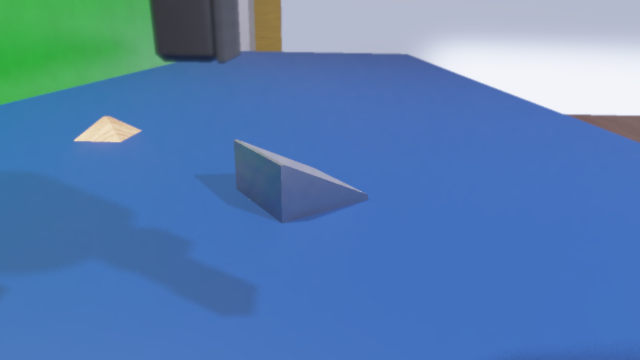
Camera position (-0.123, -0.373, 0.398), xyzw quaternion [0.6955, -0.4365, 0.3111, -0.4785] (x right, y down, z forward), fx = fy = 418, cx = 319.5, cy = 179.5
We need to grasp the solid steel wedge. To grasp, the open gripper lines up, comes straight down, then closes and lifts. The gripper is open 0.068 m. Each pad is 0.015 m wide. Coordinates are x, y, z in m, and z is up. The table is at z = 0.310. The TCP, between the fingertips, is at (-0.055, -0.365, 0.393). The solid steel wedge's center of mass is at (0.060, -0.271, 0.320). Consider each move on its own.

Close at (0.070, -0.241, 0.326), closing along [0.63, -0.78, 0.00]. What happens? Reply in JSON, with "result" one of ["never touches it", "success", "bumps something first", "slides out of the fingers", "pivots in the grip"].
{"result": "slides out of the fingers"}

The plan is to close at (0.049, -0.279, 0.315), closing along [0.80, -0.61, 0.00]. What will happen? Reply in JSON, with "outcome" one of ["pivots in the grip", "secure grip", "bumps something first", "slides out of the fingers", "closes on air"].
{"outcome": "bumps something first"}
